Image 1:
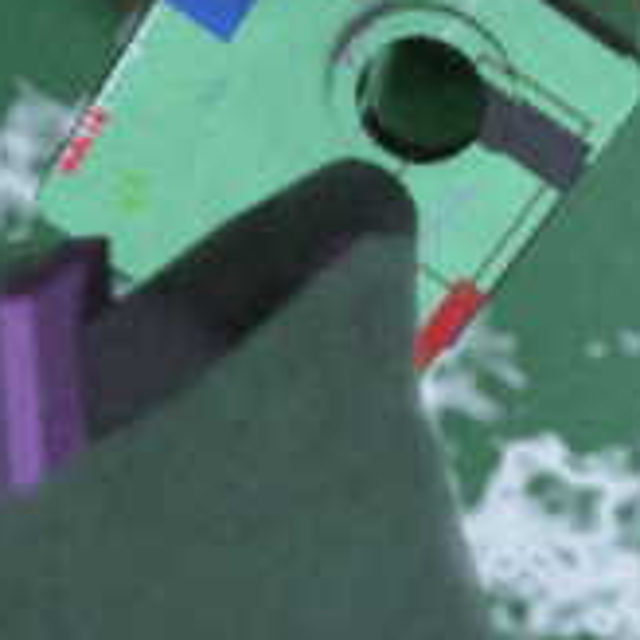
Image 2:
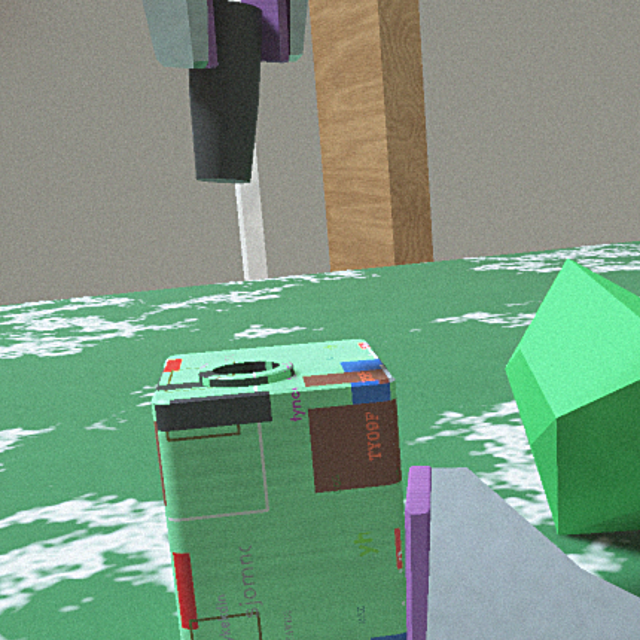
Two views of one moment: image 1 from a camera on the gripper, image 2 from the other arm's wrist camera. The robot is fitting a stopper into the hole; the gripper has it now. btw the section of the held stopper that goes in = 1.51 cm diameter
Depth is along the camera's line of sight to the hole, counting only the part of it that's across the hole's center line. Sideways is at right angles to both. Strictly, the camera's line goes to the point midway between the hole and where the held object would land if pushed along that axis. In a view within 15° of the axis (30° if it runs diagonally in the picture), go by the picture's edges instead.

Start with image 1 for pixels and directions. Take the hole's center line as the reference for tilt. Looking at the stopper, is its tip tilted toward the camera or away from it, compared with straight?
toward

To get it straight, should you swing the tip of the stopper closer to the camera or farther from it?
farther

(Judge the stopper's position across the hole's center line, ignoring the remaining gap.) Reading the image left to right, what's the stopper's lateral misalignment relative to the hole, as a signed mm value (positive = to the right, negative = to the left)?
+0.8 mm

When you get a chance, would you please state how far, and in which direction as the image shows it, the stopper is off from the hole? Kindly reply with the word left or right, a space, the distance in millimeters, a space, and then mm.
right 0.8 mm

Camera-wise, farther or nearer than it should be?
Nearer

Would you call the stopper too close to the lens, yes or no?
Yes

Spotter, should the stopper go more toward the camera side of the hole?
No

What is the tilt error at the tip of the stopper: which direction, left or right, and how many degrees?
Right, 7°
